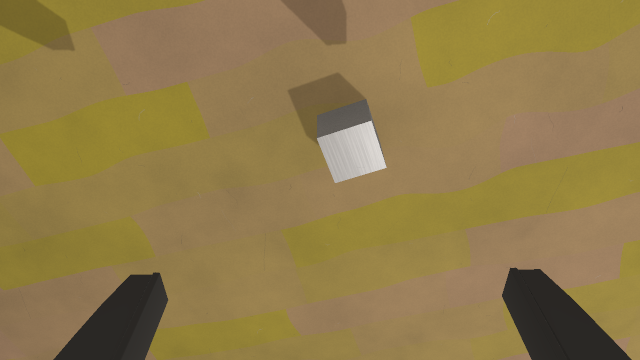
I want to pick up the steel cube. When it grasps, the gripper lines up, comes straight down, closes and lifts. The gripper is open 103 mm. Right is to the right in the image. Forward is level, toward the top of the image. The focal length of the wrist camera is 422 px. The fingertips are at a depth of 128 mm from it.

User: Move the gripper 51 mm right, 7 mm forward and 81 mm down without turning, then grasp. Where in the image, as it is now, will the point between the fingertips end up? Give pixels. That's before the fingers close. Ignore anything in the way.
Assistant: (442, 141)

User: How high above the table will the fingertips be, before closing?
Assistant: 15 mm

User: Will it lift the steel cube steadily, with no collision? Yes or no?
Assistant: No
